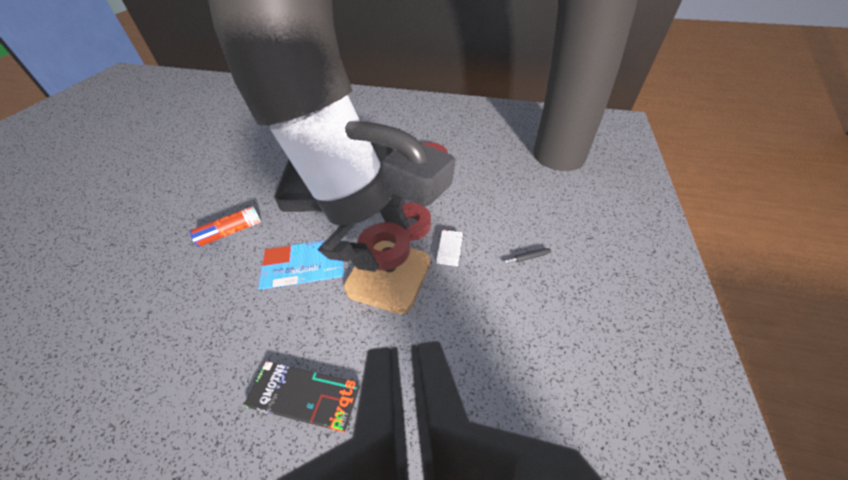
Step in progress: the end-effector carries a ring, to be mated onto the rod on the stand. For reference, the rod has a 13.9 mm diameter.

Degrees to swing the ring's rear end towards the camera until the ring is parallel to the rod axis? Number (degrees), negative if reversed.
0.1
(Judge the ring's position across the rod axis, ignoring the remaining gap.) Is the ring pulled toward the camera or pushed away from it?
pushed
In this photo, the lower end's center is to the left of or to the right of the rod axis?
left
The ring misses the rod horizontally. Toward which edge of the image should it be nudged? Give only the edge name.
right
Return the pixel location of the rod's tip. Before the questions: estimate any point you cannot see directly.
(387, 252)
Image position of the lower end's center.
(384, 250)
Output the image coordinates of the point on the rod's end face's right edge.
(394, 251)
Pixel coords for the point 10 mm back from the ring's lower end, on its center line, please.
(383, 243)
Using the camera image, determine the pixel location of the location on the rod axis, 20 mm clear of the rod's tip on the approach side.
(386, 238)
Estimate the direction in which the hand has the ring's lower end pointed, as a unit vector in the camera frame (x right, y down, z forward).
[0.02, 0.67, 0.74]
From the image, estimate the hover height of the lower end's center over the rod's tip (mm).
1.3 mm
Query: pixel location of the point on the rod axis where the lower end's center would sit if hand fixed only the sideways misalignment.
(387, 251)
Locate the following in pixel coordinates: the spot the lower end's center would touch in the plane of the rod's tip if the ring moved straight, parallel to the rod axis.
(384, 250)
